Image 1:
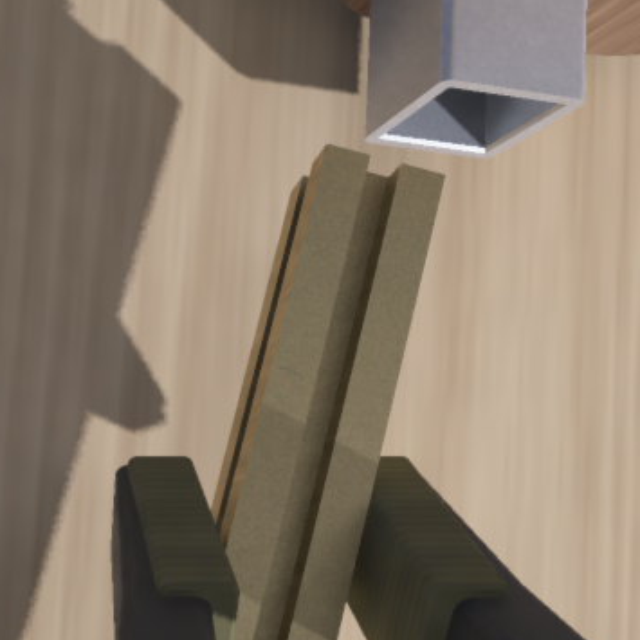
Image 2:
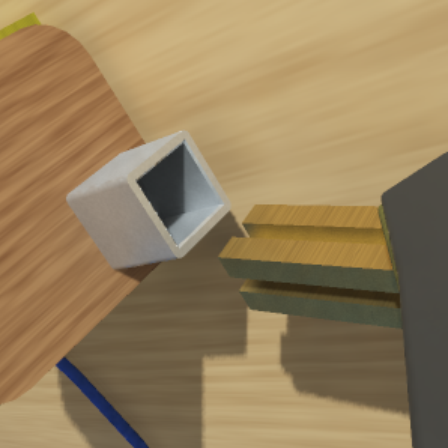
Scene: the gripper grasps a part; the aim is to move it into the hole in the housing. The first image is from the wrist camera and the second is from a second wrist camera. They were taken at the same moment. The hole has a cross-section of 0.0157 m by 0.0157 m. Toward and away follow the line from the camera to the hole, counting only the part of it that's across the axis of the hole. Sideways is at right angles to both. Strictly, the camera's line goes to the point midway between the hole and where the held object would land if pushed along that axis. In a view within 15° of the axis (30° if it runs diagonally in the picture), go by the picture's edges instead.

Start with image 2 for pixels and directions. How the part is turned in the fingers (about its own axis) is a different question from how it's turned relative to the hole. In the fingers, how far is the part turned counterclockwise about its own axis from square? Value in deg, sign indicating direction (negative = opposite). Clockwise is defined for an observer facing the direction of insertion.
0
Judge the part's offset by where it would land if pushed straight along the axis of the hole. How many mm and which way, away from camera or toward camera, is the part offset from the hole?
5 mm away from the camera.
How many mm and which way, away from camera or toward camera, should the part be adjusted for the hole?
5 mm toward the camera.
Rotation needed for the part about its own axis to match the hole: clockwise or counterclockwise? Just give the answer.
Clockwise
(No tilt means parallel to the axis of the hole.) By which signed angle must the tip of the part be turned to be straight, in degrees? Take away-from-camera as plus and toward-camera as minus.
+4°
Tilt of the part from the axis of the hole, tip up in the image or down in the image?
Up
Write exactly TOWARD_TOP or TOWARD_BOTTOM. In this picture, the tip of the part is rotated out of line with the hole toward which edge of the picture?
TOWARD_TOP
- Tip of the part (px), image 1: (363, 183)
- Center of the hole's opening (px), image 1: (468, 122)
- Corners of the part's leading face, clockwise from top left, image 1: (326, 143), (445, 174), (396, 219), (291, 191)
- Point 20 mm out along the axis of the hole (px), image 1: (463, 265)
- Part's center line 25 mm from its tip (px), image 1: (319, 364)
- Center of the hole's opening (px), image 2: (182, 193)
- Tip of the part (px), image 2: (252, 257)
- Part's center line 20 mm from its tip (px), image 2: (336, 263)
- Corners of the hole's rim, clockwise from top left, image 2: (137, 181), (184, 142), (222, 203), (179, 245)
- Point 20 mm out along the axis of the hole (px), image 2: (248, 174)
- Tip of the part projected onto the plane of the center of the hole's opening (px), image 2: (214, 263)
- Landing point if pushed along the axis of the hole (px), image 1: (367, 97)
